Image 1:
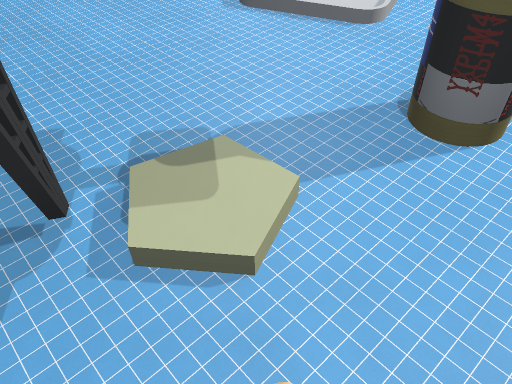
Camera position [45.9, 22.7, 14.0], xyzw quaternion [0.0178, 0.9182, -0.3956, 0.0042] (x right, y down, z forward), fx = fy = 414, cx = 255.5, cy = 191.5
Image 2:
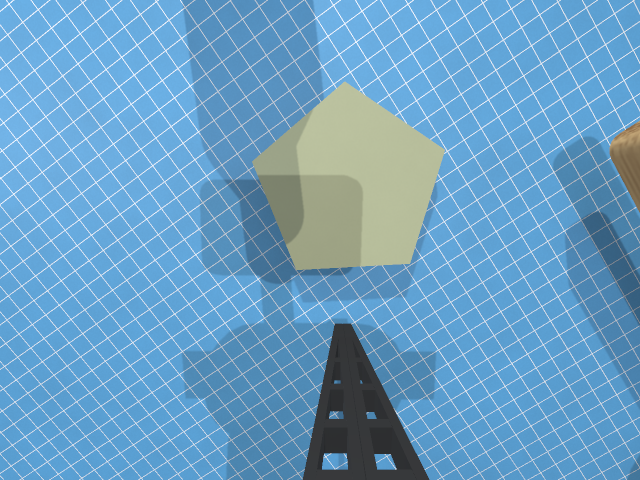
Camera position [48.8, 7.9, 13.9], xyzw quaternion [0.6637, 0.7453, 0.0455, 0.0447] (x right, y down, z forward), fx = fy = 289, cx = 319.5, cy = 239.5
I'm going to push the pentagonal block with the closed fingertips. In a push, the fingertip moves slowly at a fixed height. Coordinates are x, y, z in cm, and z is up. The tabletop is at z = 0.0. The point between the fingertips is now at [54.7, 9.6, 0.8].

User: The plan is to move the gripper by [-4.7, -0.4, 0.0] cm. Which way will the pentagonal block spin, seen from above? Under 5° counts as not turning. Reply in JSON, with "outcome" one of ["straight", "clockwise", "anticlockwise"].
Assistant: {"outcome": "straight"}
